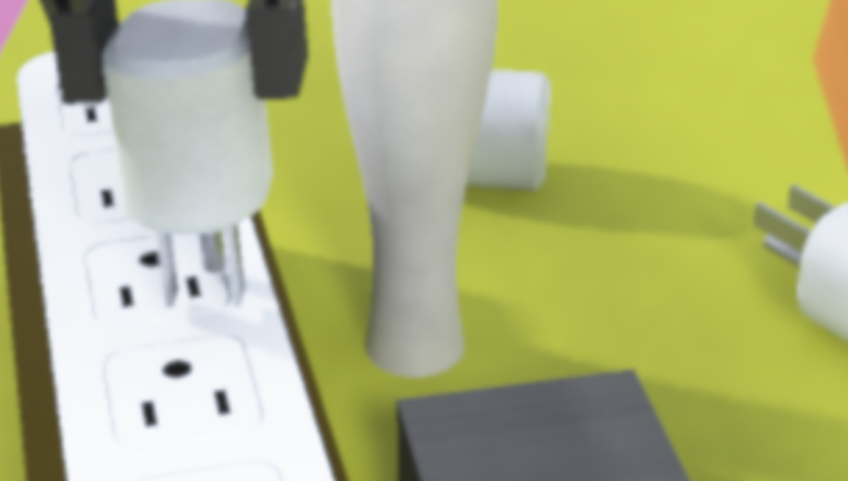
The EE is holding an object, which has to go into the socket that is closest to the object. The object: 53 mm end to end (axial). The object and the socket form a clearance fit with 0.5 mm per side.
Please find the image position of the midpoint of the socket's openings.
(156, 276)
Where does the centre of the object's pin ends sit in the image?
(210, 284)
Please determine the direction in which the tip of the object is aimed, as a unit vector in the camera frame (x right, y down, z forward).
[0.06, 0.90, 0.42]
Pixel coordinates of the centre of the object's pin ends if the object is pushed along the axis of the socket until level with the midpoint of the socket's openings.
(211, 292)
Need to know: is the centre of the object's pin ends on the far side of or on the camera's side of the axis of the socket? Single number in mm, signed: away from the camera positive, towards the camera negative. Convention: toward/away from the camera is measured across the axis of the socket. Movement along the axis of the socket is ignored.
-6.9
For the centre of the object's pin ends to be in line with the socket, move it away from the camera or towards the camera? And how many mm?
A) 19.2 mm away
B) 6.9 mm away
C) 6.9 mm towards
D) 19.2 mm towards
B
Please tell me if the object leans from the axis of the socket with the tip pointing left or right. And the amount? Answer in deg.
2° right
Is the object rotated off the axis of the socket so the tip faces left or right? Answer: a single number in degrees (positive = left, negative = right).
-2
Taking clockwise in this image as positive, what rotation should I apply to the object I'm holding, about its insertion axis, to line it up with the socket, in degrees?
-17°
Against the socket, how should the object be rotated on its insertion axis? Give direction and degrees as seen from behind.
Anticlockwise 17°
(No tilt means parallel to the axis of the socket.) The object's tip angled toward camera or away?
toward
